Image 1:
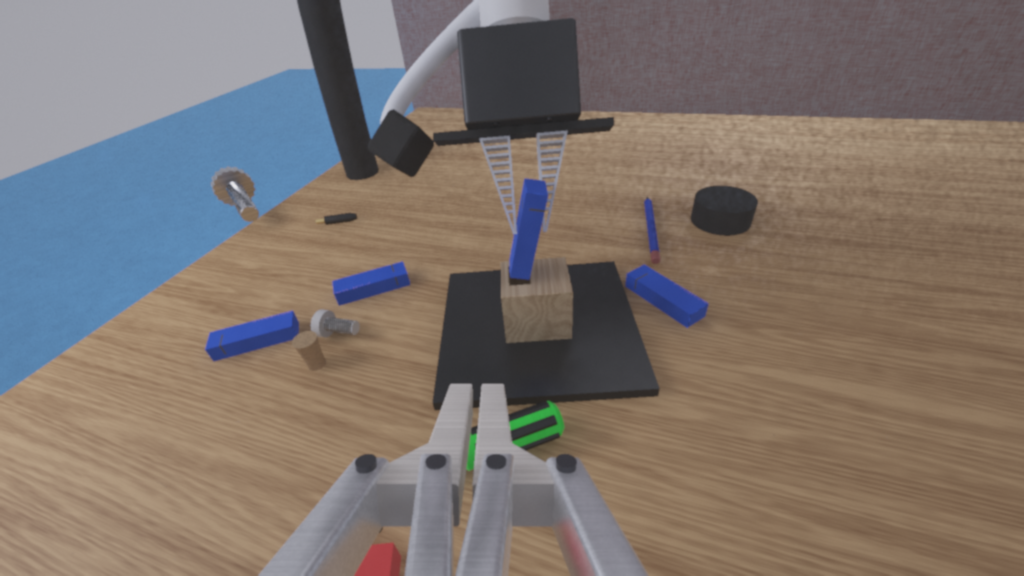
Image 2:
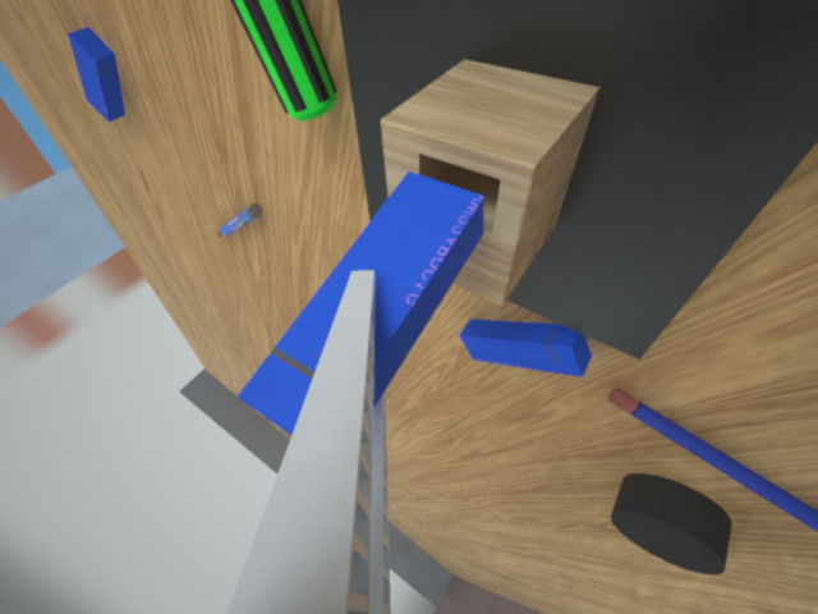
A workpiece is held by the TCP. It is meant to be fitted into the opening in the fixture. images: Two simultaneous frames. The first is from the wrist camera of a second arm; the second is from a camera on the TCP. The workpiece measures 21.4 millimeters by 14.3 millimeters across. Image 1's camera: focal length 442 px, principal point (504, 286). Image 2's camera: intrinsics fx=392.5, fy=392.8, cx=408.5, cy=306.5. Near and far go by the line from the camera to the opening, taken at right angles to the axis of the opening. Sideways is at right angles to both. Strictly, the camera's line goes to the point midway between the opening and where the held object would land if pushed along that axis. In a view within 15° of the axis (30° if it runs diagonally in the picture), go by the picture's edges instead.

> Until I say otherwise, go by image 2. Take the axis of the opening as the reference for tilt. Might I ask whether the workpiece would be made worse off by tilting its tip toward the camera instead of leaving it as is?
Yes

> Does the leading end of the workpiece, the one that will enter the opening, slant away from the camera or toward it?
toward

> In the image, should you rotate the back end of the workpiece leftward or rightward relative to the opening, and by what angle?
Leftward, 8°

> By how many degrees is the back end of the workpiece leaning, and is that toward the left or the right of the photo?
8°, toward the right.

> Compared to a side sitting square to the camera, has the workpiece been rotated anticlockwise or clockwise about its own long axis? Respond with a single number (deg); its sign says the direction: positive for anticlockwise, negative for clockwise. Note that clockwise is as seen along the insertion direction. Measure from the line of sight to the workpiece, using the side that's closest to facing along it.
27
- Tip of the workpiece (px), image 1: (519, 270)
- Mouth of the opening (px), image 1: (519, 275)
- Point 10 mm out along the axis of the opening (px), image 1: (518, 264)
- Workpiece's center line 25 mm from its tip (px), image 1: (524, 241)
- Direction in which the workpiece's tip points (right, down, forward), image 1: [-0.14, 0.78, 0.60]
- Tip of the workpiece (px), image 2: (447, 202)
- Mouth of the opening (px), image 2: (456, 193)
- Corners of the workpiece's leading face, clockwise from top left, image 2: (410, 171), (483, 195), (483, 231), (418, 207)
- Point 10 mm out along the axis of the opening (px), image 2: (436, 213)
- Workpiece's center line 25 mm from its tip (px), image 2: (397, 275)
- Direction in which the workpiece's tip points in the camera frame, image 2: [0.52, -0.79, 0.31]
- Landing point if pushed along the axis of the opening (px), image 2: (456, 193)
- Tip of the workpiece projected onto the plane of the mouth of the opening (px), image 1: (519, 275)

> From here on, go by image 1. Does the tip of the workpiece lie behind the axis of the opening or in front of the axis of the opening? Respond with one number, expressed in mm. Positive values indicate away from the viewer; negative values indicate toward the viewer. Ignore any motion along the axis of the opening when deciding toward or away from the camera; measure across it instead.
0

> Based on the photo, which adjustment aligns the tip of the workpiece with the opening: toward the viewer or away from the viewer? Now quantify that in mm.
0 mm
